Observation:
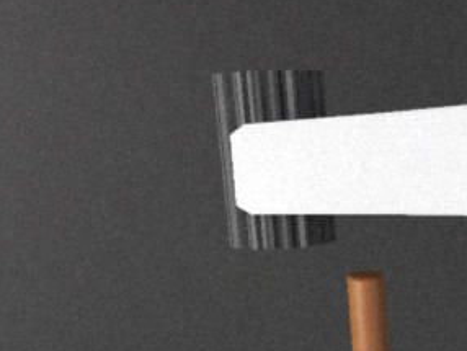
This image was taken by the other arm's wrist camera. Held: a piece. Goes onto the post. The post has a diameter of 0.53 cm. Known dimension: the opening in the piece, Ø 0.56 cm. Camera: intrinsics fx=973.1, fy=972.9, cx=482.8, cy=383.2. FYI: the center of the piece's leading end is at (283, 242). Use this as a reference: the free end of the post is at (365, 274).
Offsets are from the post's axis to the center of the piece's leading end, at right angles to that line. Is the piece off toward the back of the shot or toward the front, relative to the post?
Toward the front
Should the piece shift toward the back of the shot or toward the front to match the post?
Toward the back
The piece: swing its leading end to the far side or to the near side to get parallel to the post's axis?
far side
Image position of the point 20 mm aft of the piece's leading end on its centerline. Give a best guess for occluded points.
(270, 91)
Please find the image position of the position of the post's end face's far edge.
(364, 270)
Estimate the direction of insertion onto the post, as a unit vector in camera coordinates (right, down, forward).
[0.02, 0.93, 0.36]
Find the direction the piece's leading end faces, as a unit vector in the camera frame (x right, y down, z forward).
[0.04, 0.96, 0.27]
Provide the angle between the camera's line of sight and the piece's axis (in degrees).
83 degrees
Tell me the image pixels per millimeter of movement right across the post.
6.9
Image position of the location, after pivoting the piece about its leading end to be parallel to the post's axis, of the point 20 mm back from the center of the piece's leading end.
(268, 92)
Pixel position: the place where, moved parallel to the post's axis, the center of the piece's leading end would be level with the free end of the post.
(288, 284)
